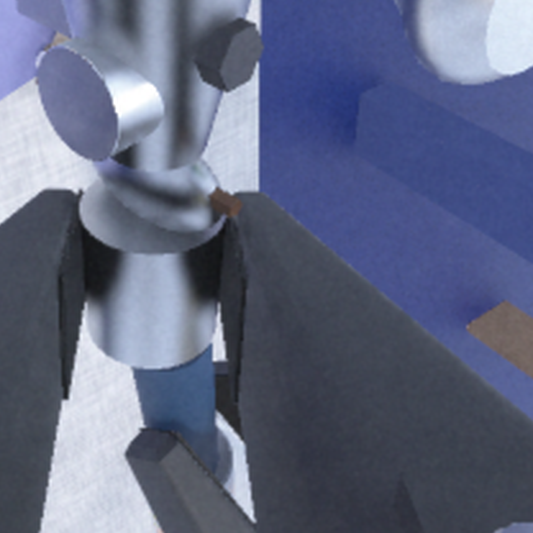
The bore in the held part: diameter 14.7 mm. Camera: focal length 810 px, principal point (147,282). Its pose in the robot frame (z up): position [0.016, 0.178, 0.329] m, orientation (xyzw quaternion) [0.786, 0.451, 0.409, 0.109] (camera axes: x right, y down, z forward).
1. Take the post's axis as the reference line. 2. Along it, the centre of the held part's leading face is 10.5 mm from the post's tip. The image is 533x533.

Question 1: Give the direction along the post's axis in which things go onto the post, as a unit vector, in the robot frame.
[0.98, -0.10, -0.15]

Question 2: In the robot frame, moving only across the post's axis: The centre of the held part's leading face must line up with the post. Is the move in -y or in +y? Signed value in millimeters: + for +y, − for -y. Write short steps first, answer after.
Move right ≈ 2.2 mm, along [0.16, 0.87, 0.46]
Move away from the camera ≈ 4.1 mm, along [-0.08, 0.48, -0.87]
y: 2.2 × 0.87 + 4.1 × 0.48 = 3.9 mm
Final answer: 3.9

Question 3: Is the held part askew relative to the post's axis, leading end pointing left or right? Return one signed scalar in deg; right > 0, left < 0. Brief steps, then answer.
Leading end at (151,320)
30 mm back along its center line: (154,146)
If it were straight, that would be at (127,178)
The difference has a component of 31.0 px right
At about 8.48 px/mm, that's 31.0 / 8.48 = 3.7 mm
Its back end leans asin(3.7 / 30) = 7° that way, so its leading end points left
Final answer: -7

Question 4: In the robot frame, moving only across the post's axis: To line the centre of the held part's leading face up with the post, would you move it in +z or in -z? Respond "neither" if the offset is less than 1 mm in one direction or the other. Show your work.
Move right ≈ 2.2 mm, along [0.16, 0.87, 0.46]
Move away from the camera ≈ 4.1 mm, along [-0.08, 0.48, -0.87]
z: 2.2 × 0.46 + 4.1 × -0.87 = -2.6 mm
Final answer: -z

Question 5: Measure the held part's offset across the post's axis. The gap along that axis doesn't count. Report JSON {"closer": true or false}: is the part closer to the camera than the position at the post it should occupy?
{"closer": true}

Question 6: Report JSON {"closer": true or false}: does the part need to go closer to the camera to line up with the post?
{"closer": false}

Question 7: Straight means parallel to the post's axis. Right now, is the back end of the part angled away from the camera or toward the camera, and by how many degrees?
Away from the camera, 10 degrees

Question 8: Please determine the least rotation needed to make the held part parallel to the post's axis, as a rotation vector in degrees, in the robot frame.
[2, 5, 11]

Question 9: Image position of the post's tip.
(168,333)

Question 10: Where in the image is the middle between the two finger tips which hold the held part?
(152,244)

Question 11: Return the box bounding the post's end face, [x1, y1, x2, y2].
[125, 298, 211, 371]

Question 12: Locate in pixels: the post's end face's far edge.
(162,298)

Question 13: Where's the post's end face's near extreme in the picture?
(173,370)

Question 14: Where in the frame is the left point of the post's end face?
(125,340)

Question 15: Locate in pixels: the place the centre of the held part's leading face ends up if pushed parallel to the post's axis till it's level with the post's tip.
(157,357)

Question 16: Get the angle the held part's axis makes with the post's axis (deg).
12
